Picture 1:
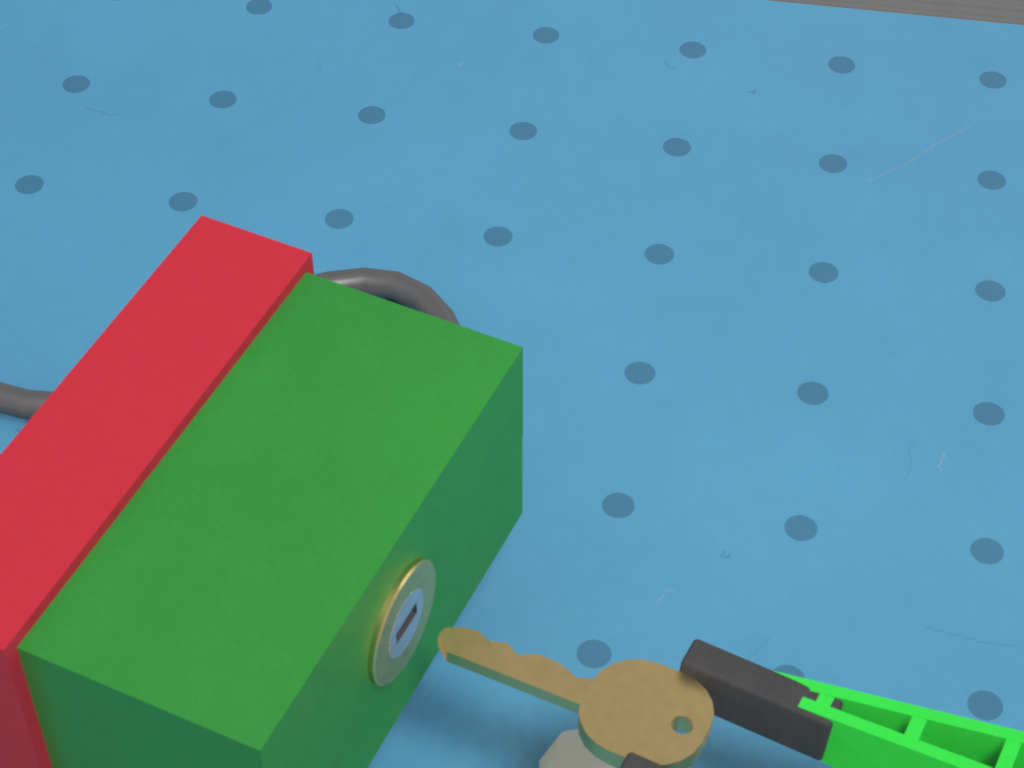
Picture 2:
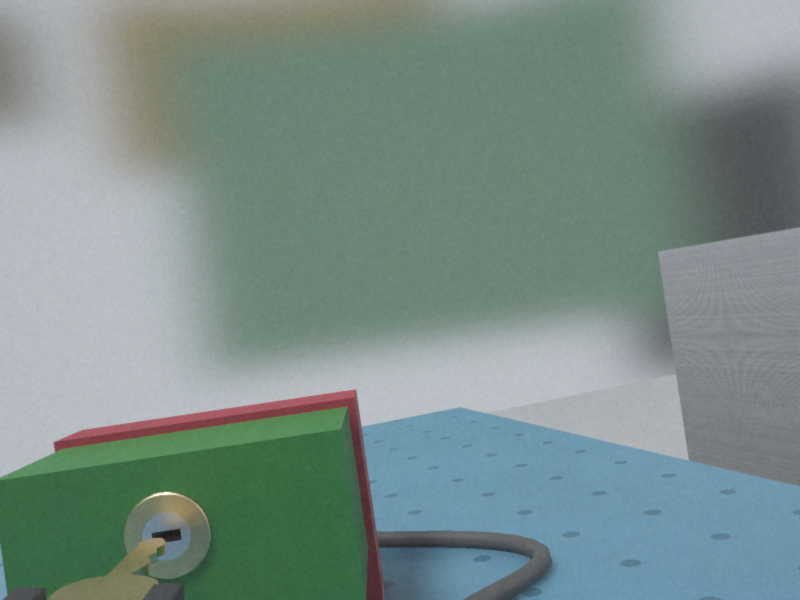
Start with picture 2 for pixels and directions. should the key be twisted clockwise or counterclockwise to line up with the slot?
counterclockwise
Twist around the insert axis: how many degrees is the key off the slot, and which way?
7°, clockwise
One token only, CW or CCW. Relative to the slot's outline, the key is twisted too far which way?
CW
